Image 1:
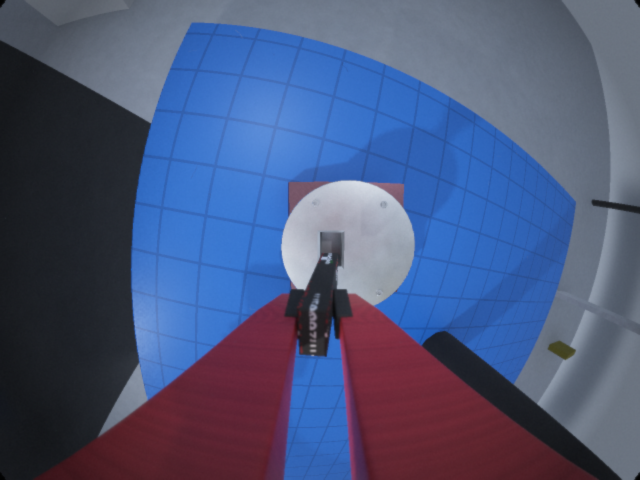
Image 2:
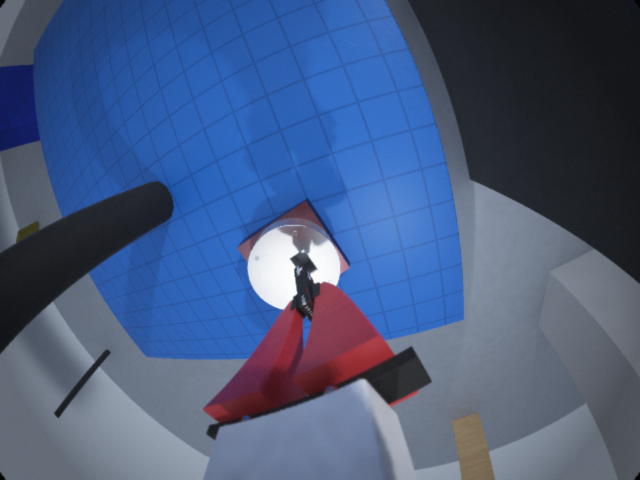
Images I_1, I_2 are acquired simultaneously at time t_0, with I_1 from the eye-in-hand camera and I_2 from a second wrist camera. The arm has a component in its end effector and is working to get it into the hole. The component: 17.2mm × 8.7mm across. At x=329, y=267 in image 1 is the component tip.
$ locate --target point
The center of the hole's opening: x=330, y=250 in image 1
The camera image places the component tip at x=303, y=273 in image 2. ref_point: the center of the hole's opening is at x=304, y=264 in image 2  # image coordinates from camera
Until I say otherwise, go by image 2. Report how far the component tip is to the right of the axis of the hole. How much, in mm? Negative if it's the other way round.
-1
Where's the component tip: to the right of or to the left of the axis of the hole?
left
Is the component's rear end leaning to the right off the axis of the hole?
yes
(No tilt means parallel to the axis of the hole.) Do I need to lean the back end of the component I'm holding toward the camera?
No.
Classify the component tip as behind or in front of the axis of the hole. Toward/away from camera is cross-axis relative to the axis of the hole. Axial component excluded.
in front
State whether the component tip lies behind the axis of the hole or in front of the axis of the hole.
in front
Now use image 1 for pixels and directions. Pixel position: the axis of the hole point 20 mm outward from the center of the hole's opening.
x=330, y=258
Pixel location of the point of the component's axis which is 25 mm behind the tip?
x=325, y=284
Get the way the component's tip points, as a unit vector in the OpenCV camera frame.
[0.12, -0.19, 0.97]
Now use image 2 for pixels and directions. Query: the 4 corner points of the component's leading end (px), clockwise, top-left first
x=294, y=268, x=301, y=263, x=312, y=278, x=304, y=282
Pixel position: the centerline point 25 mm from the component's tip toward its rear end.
x=306, y=285
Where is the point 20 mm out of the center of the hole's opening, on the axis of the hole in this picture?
x=304, y=272
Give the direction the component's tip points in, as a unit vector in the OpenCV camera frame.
[-0.15, -0.24, 0.96]
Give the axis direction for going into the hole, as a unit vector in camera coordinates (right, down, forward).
[-0.10, -0.27, 0.96]
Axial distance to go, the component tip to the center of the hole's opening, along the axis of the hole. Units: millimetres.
Hard to tell at this size: roughly 15 to 39 mm. A closer look would help.
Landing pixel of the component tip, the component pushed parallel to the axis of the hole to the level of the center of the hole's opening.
x=302, y=261
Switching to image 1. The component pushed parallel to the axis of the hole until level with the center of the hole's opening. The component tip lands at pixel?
x=330, y=254
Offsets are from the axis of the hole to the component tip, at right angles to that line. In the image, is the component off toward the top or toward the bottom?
Bottom
